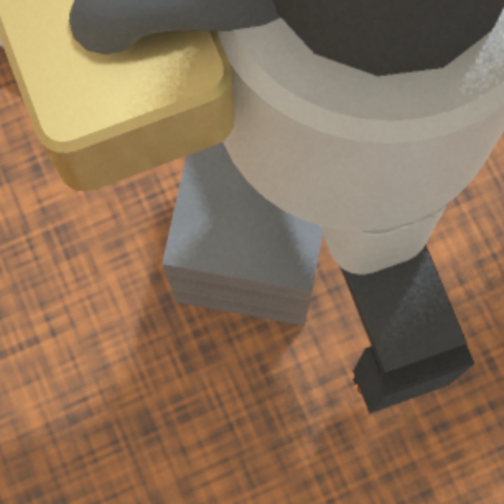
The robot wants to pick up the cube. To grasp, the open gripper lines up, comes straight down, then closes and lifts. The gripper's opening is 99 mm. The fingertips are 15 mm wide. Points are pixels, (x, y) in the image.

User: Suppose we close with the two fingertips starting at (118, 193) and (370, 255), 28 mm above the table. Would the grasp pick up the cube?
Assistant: Yes.
